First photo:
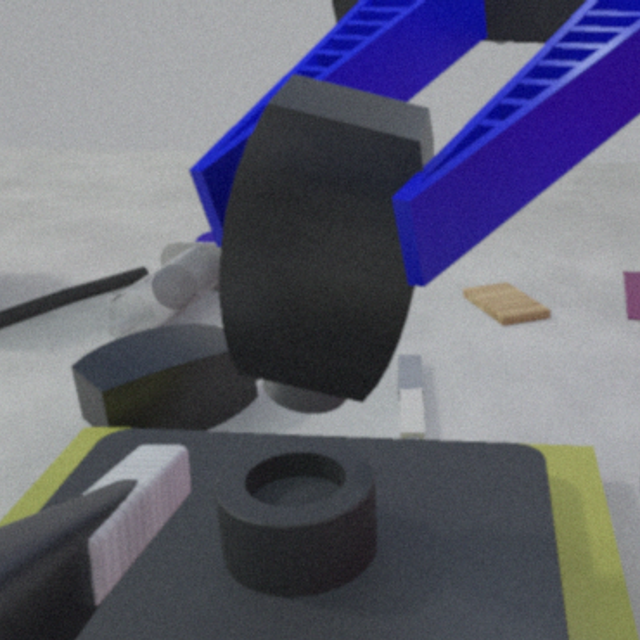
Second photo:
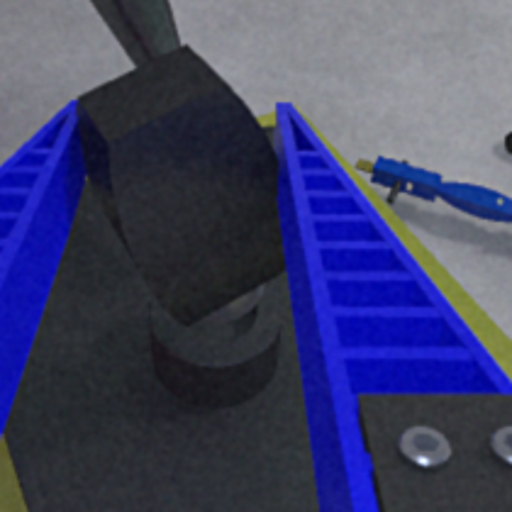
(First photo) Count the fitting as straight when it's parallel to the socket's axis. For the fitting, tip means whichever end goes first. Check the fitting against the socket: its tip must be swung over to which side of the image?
Right

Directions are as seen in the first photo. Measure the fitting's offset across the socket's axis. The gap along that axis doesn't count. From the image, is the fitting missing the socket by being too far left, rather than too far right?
No

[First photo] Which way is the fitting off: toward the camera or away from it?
Away from the camera, 7.4 mm.

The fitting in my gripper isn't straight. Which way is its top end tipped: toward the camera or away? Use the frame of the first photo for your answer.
Toward the camera.
